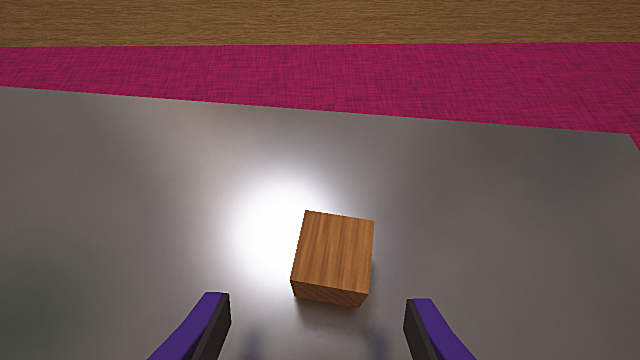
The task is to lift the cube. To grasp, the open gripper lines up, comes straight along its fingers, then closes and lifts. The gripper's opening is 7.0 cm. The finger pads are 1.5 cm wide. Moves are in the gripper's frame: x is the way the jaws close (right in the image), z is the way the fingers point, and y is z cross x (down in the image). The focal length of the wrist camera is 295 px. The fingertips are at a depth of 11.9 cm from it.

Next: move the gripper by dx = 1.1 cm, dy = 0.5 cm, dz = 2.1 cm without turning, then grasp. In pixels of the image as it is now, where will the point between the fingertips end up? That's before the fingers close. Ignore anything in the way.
(342, 287)

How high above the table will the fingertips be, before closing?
2.5 cm

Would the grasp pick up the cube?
Yes

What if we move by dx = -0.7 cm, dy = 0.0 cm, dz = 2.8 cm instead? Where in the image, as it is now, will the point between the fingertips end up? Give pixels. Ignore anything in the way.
(305, 270)

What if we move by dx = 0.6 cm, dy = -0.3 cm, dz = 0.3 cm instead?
(332, 299)

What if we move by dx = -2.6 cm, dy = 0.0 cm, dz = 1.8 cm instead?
(261, 280)
